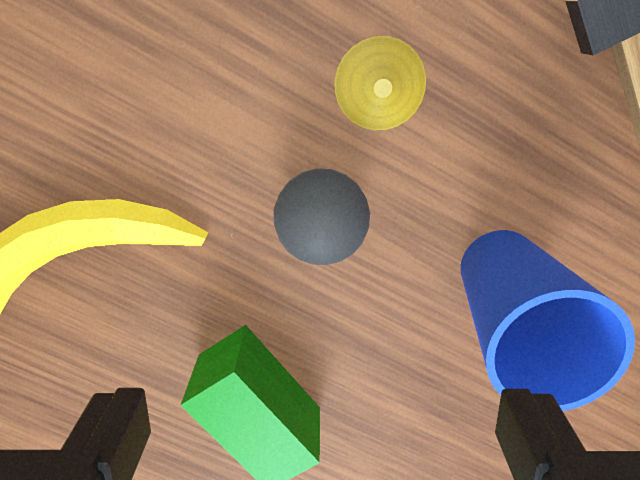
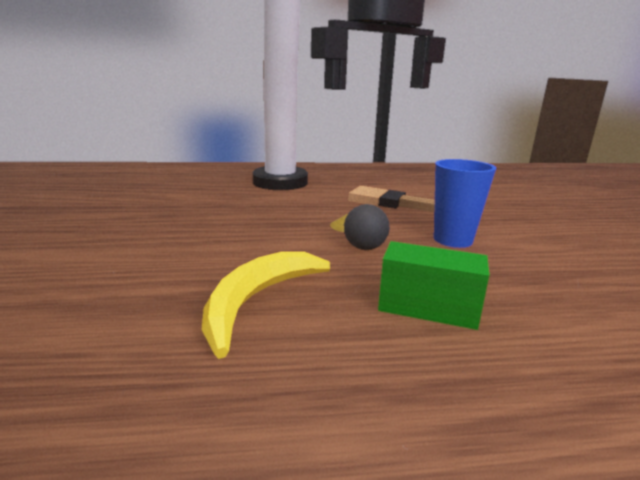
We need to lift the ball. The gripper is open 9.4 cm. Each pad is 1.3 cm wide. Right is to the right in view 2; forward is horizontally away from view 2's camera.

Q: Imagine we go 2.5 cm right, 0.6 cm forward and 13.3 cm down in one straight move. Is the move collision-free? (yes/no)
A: no
